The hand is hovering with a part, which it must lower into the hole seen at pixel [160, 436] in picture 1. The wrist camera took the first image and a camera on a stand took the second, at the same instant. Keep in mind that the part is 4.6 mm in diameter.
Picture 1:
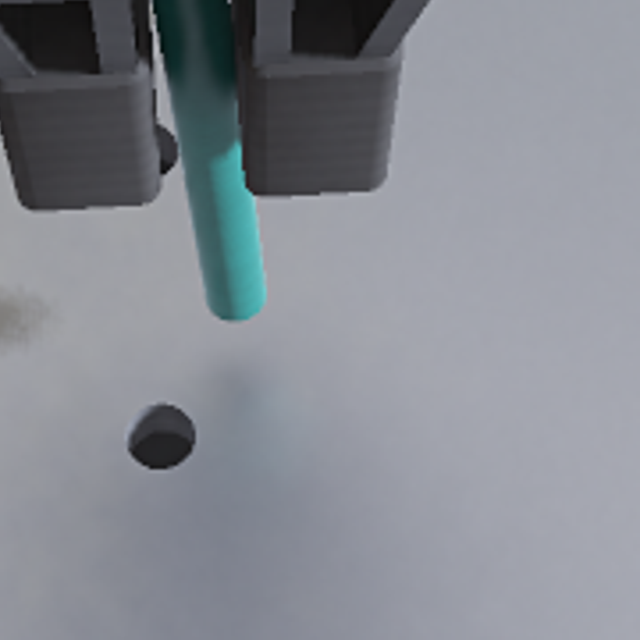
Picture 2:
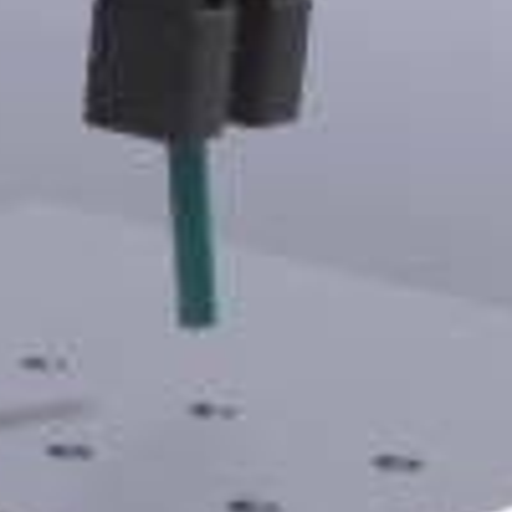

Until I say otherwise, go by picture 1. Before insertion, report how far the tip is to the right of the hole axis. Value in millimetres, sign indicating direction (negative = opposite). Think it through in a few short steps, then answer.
Tip at x=236, y=297, hole at x=160, y=436
Gap along the axis ≈ 7.7 mm
Pushed straight in, it lands at x=237, y=340
Its miss has a component of 83.9 px right
Scale that way ≈ 12.79 px/mm
Offset = 83.9 / 12.79 = 6.6 mm
Answer: 6.6

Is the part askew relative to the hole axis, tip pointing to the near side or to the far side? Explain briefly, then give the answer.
If it were straight, the part would be seen about 26° from end-on
It's seen about 33° from end-on
Its tail end leans 33 - 26 = 7° to the far side, so its tip points to the near side
Answer: near side

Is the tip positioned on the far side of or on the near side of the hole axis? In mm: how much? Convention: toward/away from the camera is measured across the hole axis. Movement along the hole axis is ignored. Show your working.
Picture 1: tip at x=236, y=297, hole at x=160, y=436
Picture 2: tip at x=198, y=325, hole at x=211, y=411
Let g be the gap along the axis, d the offset away from picture 1's camera, and s the offset to the right in picture 1
s ≈ 6.6 mm
In picture 1 it looks 9.6 mm out along the axis: 0.37 g + 0.93 d - 0.06 s = 9.6
In picture 2 it looks 10.2 mm out along the axis: 0.96 g + 0.17 d + 0.23 s = 10.2
Solving: g = 7.7 mm, d = 7.7 mm
Answer: 7.7 mm to the far side

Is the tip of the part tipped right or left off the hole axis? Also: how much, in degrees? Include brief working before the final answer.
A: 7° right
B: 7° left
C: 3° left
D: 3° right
Tip at x=236, y=297
30 mm back along its center line: x=195, y=33
If it were straight, that would be at x=230, y=81
The difference has a component of 30.3 px left
At about 16.43 px/mm, that's 30.3 / 16.43 = 1.8 mm
Its tail end leans asin(1.8 / 30) = 3° that way, so its tip points right
Answer: D

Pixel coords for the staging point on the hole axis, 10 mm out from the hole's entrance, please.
x=153, y=385

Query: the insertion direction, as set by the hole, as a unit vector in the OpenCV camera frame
[-0.02, 0.35, 0.93]

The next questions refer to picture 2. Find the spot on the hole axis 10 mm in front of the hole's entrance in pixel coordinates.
x=218, y=329

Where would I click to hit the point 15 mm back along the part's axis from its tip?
x=190, y=202

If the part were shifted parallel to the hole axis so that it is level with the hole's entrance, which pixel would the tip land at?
x=193, y=386
